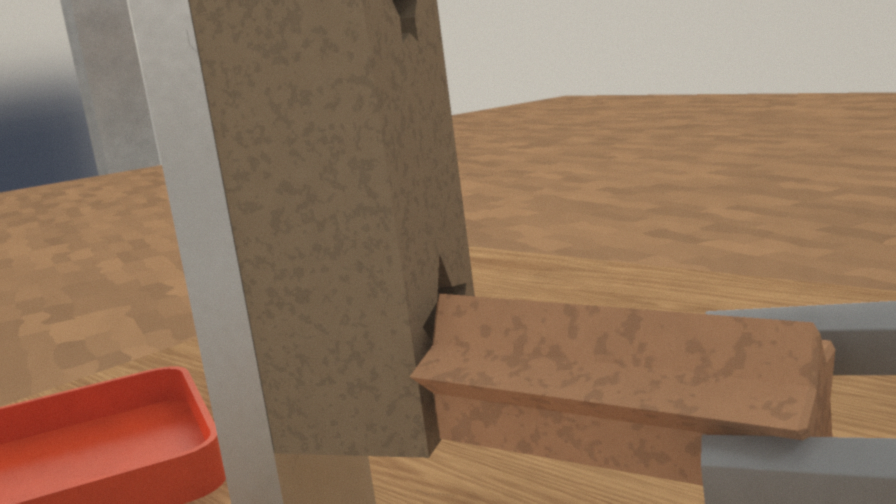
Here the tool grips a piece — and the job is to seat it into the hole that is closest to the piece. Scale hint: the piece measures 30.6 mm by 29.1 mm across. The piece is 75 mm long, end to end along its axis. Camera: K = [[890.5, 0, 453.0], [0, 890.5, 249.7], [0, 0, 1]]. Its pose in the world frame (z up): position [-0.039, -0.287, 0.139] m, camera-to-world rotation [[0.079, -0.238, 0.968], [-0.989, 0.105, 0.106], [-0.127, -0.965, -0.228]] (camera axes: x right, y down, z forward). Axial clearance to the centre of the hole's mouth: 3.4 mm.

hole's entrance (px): (449, 325)
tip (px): (448, 362)
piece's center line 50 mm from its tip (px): (679, 390)
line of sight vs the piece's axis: 58.5 degrees
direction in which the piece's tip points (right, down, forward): [-0.85, -0.04, 0.53]
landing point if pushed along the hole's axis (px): (433, 362)
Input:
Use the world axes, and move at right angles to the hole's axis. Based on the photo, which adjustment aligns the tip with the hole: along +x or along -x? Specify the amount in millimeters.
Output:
+x, 12 mm
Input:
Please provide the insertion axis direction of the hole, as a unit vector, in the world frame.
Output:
[0.23, 0.97, 0.00]
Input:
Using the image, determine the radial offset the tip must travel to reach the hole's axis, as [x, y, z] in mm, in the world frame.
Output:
[12.3, -2.8, 3.9]
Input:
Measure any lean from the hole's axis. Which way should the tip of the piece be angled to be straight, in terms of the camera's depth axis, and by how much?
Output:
Toward the camera, 12.5°
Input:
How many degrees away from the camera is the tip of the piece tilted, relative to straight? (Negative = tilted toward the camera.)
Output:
12.5°
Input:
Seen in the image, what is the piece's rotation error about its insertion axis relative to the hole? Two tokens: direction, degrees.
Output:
anticlockwise 7.1
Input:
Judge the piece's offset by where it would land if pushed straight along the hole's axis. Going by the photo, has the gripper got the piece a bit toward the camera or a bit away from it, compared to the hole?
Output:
A bit toward the camera, 11 mm.
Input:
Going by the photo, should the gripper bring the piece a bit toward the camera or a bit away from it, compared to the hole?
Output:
A bit away from the camera, 11 mm.
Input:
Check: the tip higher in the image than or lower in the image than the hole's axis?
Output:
lower
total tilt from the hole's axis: 13.9 degrees
